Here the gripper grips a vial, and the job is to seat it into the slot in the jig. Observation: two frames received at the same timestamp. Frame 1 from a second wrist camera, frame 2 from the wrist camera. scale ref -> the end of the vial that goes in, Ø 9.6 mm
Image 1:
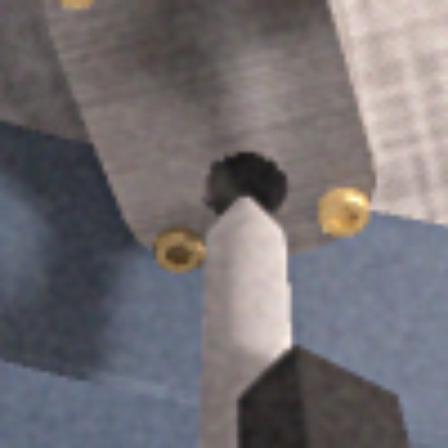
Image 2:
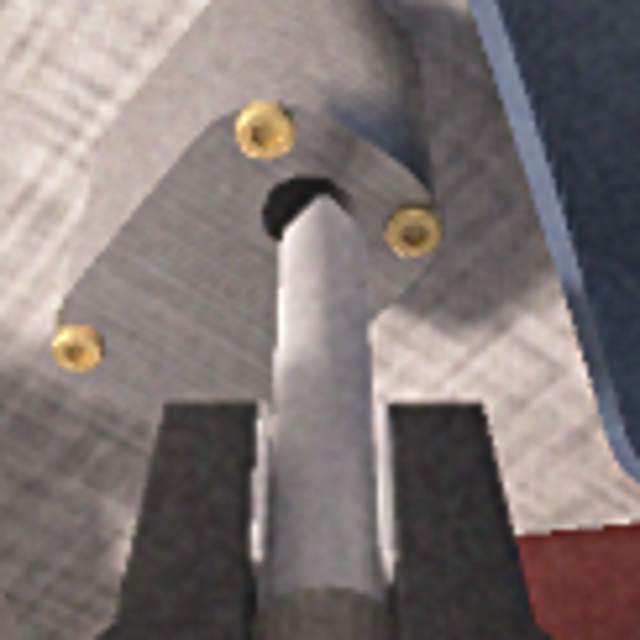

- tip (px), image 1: (245, 204)
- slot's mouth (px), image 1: (244, 188)
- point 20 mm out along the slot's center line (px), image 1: (245, 288)
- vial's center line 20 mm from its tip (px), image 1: (246, 305)
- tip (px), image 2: (324, 205)
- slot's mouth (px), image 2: (307, 214)
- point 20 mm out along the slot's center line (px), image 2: (306, 319)
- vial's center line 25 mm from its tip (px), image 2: (324, 338)
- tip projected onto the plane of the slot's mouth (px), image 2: (324, 204)
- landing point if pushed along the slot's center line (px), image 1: (245, 203)

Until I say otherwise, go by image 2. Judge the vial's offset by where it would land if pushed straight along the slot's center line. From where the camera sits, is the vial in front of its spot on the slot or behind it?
in front
